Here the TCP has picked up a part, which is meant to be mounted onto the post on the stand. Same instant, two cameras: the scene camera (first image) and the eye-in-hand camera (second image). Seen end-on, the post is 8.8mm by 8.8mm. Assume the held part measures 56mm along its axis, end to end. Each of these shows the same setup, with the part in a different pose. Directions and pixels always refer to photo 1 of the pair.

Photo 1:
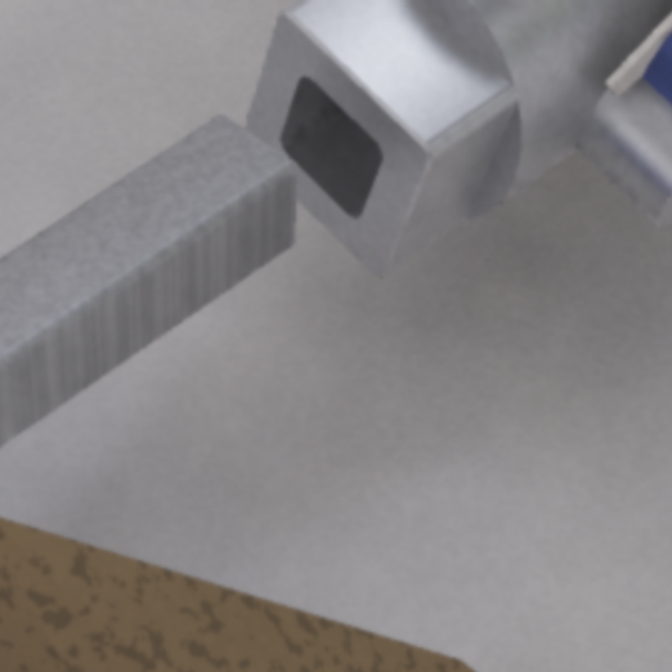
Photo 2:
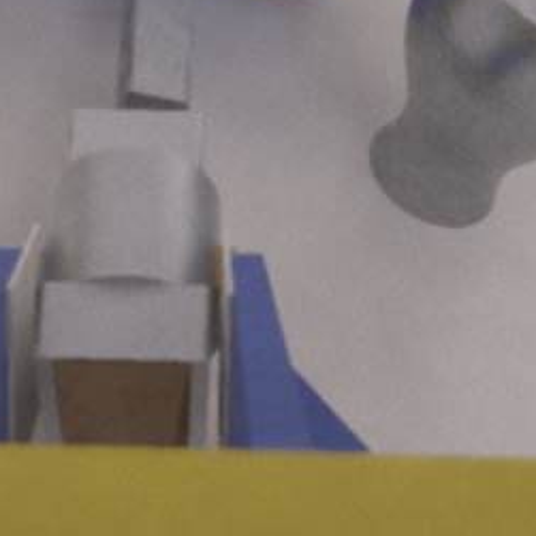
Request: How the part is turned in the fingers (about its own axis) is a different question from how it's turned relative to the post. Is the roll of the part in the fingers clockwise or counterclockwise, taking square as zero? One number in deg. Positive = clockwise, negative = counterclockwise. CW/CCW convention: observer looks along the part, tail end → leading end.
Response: 0
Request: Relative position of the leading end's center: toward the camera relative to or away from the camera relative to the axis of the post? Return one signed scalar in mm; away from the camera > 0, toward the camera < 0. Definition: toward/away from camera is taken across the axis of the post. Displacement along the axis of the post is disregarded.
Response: -1.0
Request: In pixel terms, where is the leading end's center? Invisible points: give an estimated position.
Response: (330, 148)
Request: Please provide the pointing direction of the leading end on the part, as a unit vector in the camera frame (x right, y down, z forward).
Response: [-0.76, 0.56, -0.34]

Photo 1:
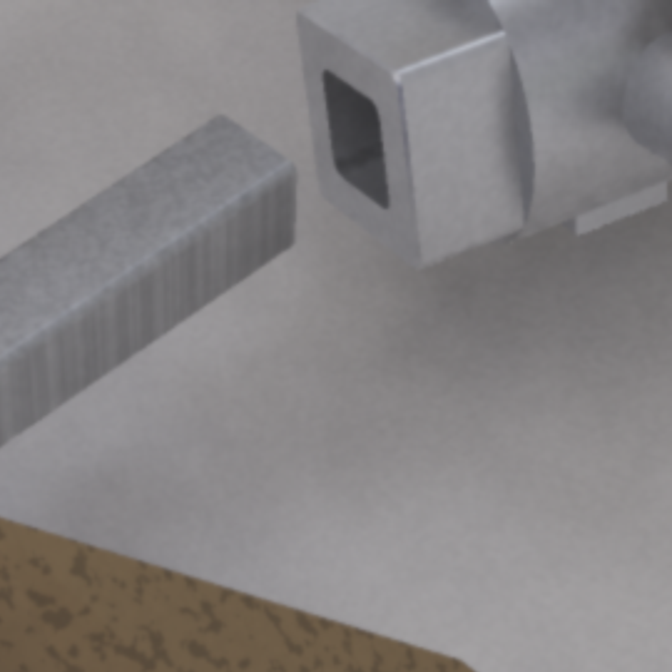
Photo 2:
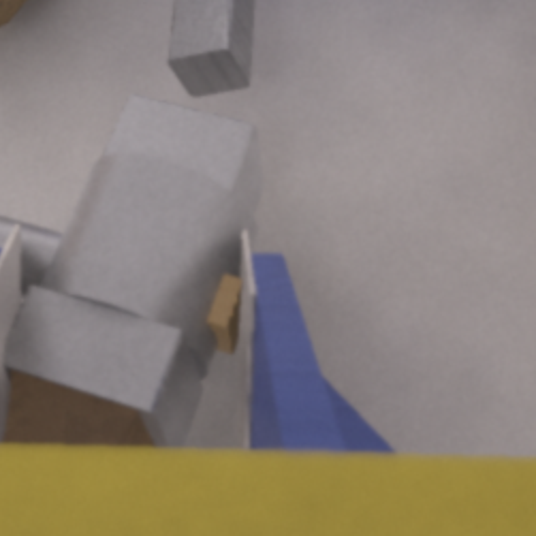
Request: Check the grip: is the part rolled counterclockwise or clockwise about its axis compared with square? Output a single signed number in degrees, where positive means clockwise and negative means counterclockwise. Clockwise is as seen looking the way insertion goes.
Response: -7
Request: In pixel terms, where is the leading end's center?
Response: (355, 139)
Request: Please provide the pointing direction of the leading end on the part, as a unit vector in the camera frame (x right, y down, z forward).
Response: [-0.91, 0.38, -0.19]

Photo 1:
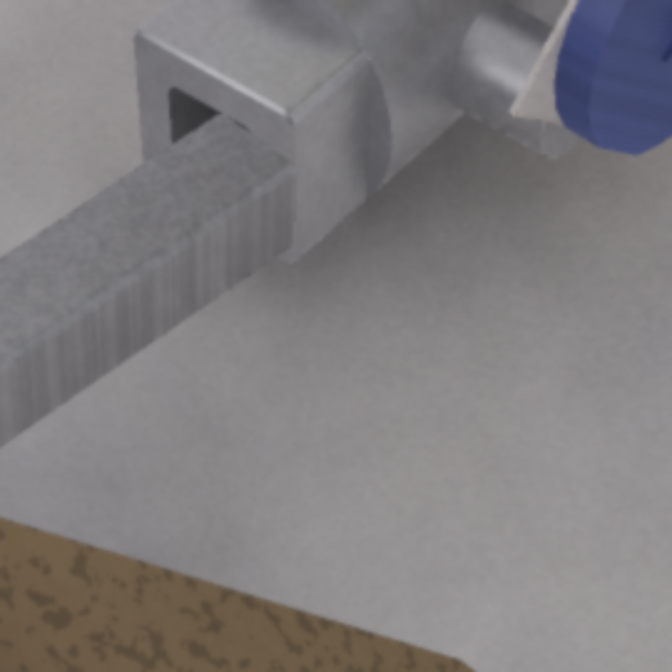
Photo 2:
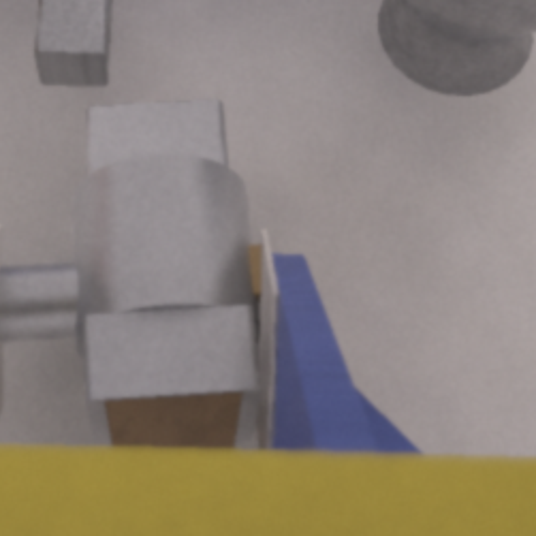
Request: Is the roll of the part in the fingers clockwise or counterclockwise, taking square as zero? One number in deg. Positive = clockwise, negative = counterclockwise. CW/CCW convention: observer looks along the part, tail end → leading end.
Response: 0
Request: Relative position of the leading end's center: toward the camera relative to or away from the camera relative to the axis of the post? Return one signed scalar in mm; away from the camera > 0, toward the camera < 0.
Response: +12.0
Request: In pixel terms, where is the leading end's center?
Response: (213, 150)
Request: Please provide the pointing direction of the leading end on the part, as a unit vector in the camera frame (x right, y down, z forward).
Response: [-0.69, 0.64, -0.34]

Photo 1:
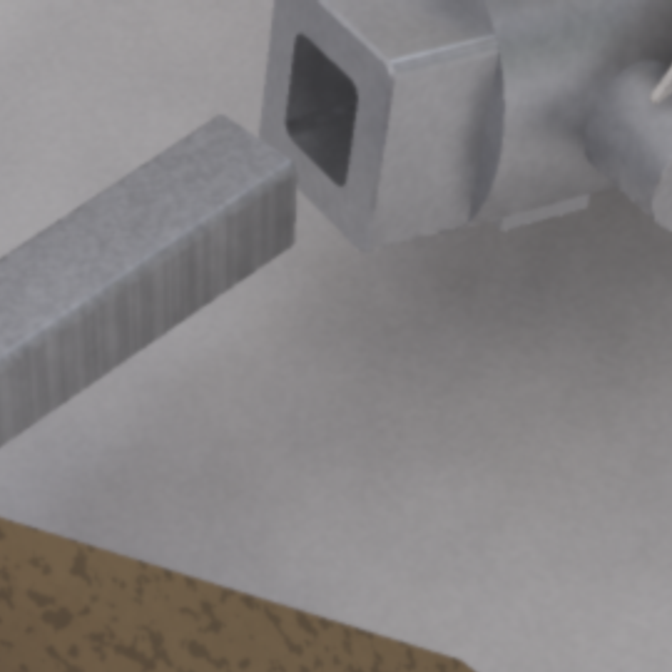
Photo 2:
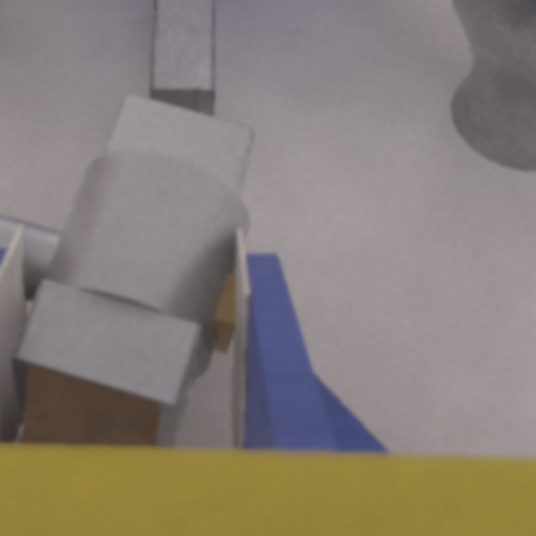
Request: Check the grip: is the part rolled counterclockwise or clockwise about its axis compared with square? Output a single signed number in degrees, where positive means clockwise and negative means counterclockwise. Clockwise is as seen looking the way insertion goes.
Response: +3
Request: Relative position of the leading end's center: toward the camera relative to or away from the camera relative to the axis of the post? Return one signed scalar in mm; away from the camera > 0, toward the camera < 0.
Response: -1.1
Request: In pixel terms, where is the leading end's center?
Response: (320, 110)
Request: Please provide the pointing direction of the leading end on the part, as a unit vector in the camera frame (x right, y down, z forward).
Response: [-0.90, 0.30, -0.33]

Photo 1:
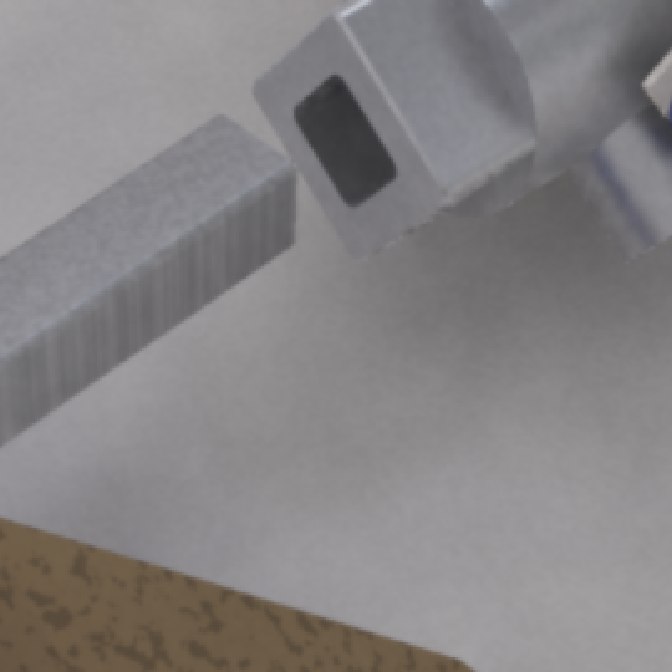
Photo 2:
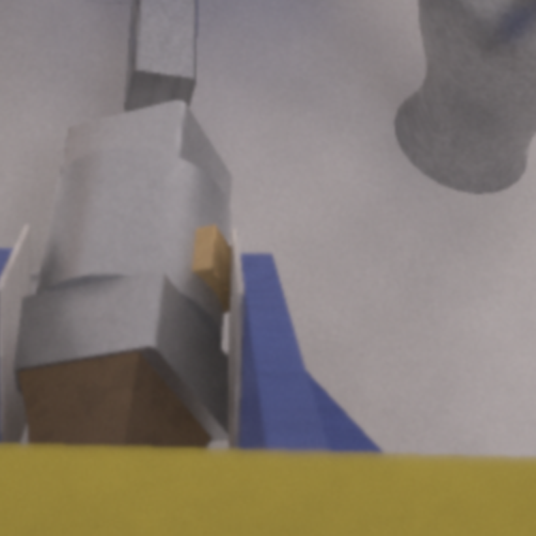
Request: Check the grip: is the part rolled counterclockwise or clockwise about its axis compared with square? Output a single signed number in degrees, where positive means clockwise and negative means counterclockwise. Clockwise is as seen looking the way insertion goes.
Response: -25
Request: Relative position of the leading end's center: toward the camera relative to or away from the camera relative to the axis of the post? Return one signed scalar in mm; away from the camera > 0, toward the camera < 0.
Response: +0.8
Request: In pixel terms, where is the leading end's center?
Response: (344, 142)
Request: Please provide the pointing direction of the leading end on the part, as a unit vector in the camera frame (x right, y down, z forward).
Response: [-0.80, 0.52, -0.32]
